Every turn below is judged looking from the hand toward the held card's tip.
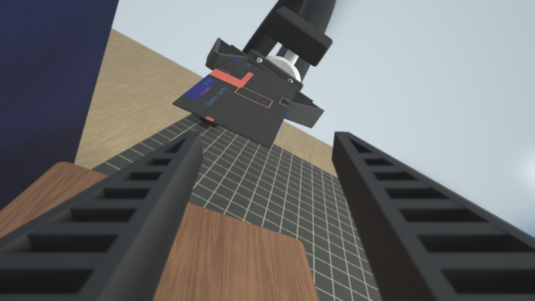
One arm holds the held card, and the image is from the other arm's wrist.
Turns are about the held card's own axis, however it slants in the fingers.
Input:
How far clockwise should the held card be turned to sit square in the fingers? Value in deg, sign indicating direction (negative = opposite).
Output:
-9
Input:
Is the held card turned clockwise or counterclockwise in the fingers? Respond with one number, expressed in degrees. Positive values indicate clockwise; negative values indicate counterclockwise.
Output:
9
